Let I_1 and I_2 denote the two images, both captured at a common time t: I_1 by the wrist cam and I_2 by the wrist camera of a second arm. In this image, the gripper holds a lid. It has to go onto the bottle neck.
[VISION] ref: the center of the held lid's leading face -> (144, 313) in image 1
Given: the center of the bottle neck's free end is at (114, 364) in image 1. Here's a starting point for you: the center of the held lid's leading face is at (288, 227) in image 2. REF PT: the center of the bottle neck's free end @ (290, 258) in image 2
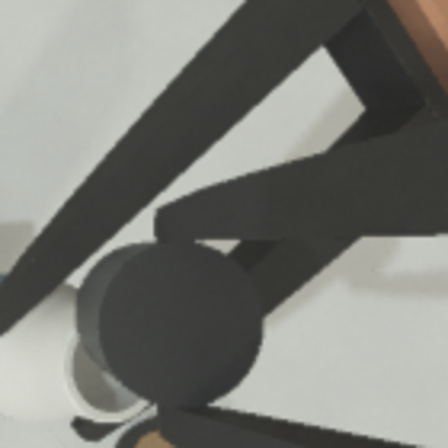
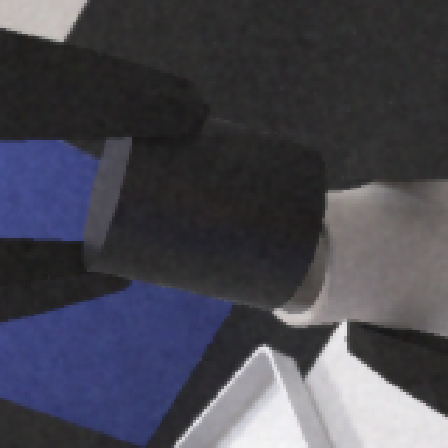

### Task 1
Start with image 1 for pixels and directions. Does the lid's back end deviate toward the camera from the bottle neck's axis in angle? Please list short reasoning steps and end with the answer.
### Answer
Leading end at (144, 313)
30 mm back along its center line: (180, 324)
If it were straight, that would be at (240, 322)
The difference has a component of 52.1 px toward the camera
At about 4.87 px/mm, that's 52.1 / 4.87 = 10.7 mm
Its back end leans asin(10.7 / 30) = 21° that way, so its leading end points away from the camera
Answer: yes
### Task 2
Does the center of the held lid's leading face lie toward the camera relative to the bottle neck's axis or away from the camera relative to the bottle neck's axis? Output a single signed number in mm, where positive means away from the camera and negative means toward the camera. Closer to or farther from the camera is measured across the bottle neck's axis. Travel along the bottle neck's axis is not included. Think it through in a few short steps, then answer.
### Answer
Image 1: leading end at (144, 313), bottle neck at (114, 364)
Image 2: leading end at (288, 227), bottle neck at (290, 258)
Let g be the gap along the axis, d the offset away from image 1's camera, and s the offset downward in image 1
s ≈ -11.1 mm
In image 1 it looks 4.0 mm out along the axis: 0.52 g + 0.85 d + 0.04 s = 4.0
In image 2 it looks 0.0 mm out along the axis: 0.8 g - 0.32 d + 0.51 s = 0.0
Solving: g = 7.4 mm, d = 0.7 mm
Answer: 0.7
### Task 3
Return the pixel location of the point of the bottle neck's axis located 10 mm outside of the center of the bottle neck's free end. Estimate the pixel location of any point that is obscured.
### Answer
(140, 369)
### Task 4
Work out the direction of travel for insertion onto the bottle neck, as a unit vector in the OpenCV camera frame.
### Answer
[-0.41, 0.01, 0.91]
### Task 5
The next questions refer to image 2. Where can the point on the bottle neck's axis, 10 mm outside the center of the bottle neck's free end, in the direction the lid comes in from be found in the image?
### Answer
(244, 261)
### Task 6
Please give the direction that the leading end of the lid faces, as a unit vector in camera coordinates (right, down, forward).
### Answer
[0.93, 0.24, 0.28]
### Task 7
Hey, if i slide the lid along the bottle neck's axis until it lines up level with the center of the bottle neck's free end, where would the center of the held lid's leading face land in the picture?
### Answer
(323, 226)
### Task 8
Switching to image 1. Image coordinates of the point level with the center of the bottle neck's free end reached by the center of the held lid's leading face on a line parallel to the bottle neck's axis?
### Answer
(125, 311)
